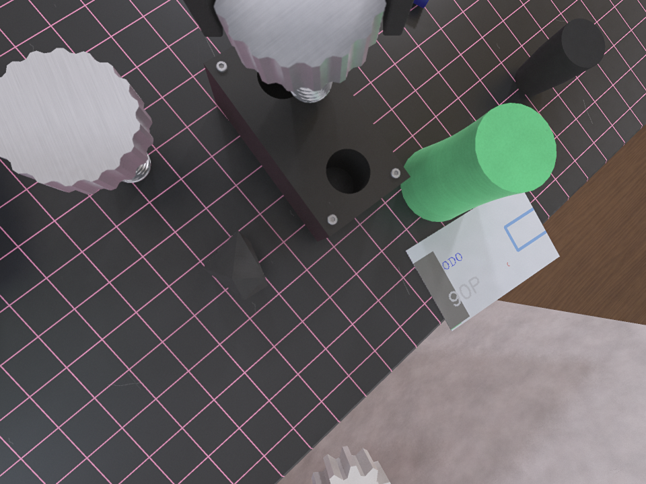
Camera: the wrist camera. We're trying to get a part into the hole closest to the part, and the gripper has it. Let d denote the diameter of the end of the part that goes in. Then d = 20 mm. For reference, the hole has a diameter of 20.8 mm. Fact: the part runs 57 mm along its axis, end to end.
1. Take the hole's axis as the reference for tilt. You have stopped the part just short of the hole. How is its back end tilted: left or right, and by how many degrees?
Left, 10°
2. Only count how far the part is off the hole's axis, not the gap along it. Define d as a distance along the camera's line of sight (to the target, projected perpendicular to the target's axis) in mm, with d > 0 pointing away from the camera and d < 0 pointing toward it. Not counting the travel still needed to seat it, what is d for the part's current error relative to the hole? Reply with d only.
-2.0
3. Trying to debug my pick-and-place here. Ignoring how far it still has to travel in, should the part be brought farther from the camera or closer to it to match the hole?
Farther
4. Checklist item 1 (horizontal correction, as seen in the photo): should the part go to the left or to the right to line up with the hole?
Left
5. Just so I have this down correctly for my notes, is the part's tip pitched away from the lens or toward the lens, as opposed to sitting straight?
Away
